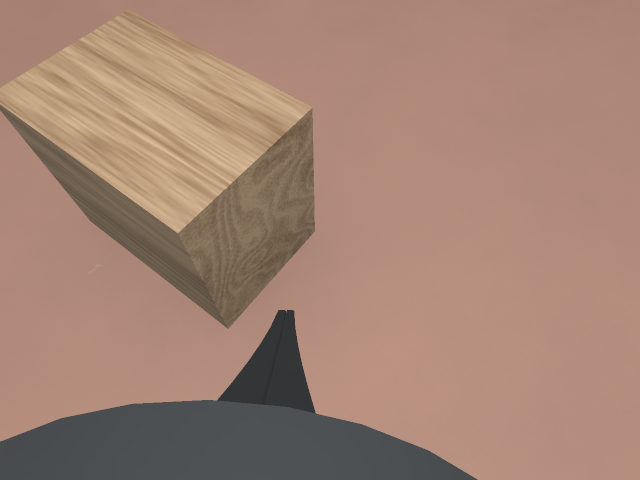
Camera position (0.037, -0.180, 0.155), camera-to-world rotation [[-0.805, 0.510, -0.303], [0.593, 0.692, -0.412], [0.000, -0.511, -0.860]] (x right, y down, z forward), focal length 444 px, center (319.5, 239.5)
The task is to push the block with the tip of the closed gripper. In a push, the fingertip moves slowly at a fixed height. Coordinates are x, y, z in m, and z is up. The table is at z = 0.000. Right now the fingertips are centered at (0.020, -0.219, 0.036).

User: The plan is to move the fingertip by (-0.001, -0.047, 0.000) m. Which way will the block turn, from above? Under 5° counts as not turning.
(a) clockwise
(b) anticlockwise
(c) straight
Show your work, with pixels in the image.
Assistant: The push goes from (286, 328) to (207, 214).
In the image, it goes mostly up.
The center of mass is at (180, 175). Projected to the push's height, it's at (177, 168).
The push's line passes through the center of mass.
Pushing up, through the center of mass, slides it with almost no turn.
Answer: c

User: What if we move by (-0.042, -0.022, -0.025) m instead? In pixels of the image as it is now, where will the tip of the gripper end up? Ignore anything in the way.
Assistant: (349, 241)

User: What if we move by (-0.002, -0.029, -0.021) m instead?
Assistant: (248, 280)
